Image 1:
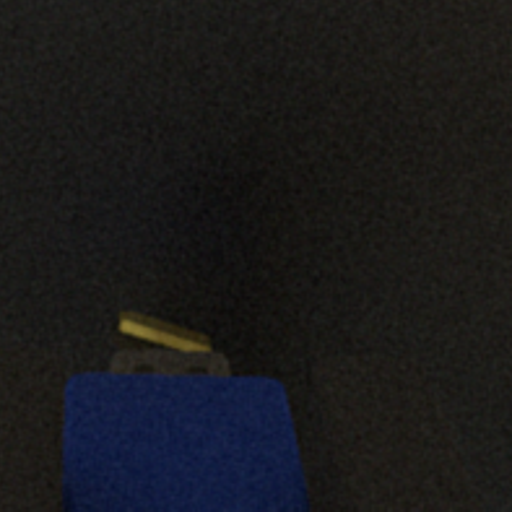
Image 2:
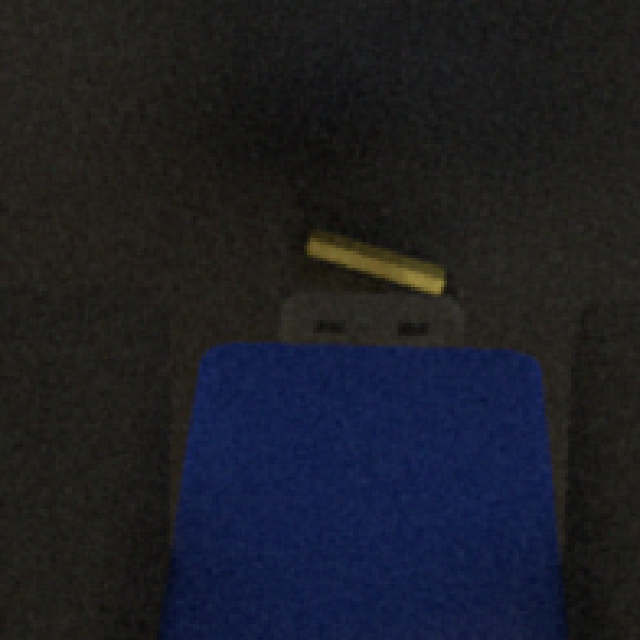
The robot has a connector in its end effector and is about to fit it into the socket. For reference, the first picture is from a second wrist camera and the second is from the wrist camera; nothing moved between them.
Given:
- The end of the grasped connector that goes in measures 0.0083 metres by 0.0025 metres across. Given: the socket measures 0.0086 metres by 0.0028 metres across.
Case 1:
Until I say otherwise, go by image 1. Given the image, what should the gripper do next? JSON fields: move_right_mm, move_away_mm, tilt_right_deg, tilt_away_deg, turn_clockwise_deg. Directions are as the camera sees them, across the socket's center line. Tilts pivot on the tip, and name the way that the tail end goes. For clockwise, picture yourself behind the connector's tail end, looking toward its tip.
{"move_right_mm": 0.0, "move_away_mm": -0.1, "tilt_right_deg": 2, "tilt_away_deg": -1, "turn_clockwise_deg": 17}
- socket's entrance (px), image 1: (166, 343)
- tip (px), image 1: (169, 366)
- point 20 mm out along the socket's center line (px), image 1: (188, 480)
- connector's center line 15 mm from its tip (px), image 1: (180, 475)
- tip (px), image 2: (372, 315)
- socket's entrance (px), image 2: (374, 275)
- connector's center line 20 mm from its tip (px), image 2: (364, 590)
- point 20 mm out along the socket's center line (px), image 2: (355, 541)
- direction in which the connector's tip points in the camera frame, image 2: [0.01, -0.26, 0.96]
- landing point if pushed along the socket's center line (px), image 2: (375, 274)
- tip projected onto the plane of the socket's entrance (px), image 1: (166, 344)
